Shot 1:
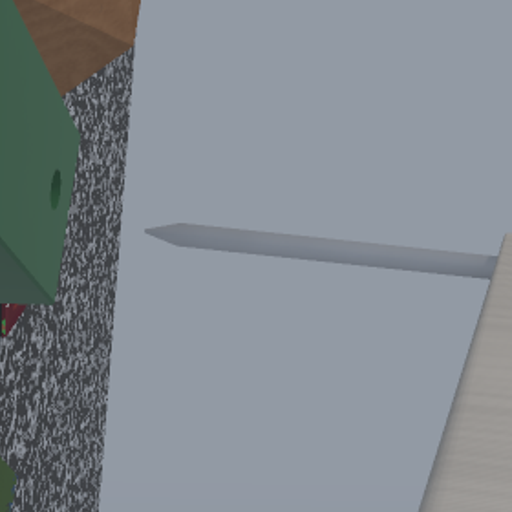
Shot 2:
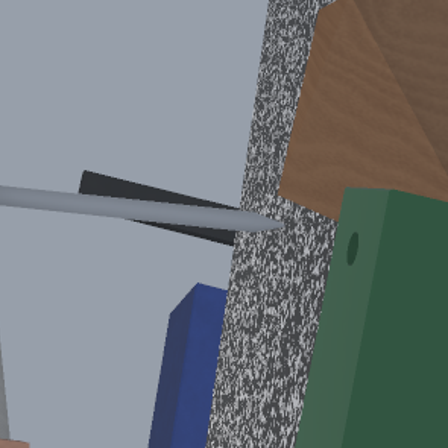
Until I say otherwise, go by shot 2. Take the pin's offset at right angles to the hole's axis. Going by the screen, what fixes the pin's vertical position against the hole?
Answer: Bring it lower

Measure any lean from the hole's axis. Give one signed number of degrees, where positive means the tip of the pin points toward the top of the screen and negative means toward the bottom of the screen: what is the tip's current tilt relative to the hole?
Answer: 8

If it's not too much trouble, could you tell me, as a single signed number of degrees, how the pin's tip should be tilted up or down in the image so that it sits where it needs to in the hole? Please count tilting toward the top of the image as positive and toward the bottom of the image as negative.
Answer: -8°

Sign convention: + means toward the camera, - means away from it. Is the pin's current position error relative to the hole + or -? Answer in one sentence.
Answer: The error is +.

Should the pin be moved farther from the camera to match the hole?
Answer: Yes

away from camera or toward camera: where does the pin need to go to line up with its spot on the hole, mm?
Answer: away from camera, 4.8 mm

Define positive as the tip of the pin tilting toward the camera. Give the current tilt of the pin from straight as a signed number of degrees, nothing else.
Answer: -6

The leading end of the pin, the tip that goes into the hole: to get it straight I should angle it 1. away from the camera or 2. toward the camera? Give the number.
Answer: 2

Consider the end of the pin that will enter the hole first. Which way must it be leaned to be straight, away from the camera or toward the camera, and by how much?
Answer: Toward the camera, 6°
